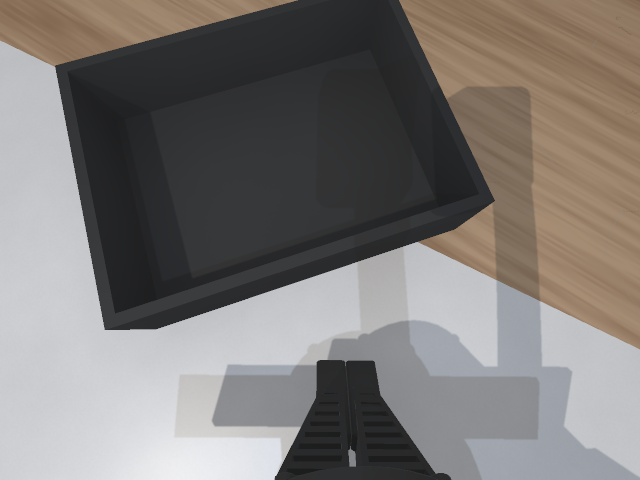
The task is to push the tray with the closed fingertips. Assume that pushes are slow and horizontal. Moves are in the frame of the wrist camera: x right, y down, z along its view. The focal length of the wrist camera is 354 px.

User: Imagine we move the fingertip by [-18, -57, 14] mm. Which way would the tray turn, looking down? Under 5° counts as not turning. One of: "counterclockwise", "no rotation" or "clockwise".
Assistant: no rotation

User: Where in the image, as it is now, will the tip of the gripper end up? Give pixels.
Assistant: [298, 216]
